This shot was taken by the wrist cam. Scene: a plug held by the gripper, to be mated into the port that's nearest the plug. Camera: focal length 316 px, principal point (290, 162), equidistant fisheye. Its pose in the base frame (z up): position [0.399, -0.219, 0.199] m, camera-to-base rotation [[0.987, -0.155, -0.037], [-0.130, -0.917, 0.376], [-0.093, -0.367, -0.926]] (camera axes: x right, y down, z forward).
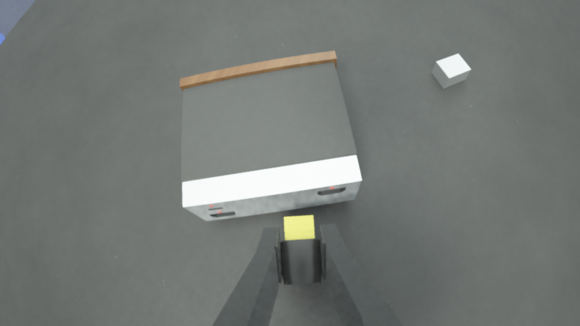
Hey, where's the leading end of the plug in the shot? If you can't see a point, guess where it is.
(298, 217)
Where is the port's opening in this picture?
(331, 191)
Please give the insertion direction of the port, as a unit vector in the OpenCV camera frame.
[-0.13, -0.92, 0.38]
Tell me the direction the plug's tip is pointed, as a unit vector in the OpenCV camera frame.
[-0.05, -0.93, 0.37]
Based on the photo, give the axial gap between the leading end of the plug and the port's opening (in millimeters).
11.6 mm
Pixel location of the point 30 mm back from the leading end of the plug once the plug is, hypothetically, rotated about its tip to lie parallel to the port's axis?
(306, 274)
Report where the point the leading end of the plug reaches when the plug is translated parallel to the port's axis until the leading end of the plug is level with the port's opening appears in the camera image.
(295, 196)
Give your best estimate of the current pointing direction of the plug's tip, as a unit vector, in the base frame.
[0.08, 1.00, 0.00]
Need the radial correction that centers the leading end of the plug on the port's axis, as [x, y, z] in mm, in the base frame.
[19.4, 0.0, -1.4]
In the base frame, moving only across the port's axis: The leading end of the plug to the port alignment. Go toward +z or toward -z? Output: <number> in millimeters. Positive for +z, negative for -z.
-1.4
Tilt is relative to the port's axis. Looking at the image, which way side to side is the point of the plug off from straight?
Right
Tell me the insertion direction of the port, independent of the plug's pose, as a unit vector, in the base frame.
[0.00, 1.00, 0.00]
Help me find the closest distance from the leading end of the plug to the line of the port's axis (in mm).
19.4 mm
